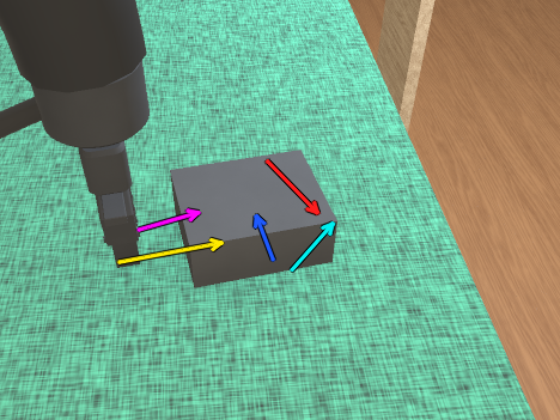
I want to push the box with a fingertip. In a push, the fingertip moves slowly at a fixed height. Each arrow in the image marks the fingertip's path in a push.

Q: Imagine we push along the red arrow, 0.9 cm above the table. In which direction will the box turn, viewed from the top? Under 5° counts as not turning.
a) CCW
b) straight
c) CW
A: c
